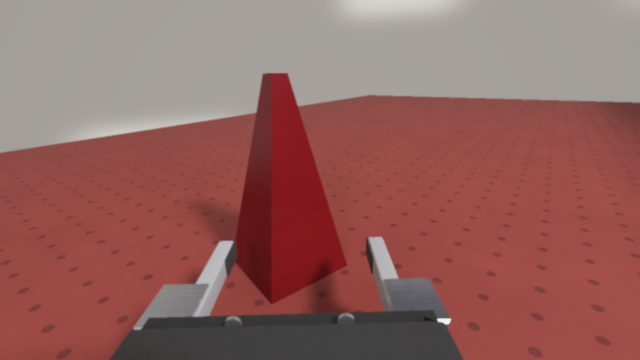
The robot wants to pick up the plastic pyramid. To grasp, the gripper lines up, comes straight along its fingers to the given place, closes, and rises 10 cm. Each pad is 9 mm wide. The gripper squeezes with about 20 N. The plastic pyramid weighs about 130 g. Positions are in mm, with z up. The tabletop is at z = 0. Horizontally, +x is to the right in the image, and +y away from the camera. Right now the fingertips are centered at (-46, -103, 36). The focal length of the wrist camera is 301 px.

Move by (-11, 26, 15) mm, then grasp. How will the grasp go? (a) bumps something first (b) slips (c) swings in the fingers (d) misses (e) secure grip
b
